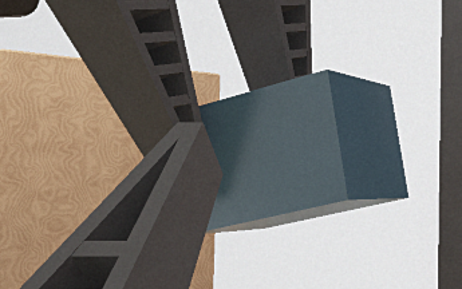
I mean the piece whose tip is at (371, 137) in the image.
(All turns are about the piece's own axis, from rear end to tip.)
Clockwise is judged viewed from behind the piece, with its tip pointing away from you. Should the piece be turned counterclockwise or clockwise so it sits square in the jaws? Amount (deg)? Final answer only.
12.7° clockwise
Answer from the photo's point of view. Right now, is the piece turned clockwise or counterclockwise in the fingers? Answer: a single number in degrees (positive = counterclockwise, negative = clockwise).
-12.7
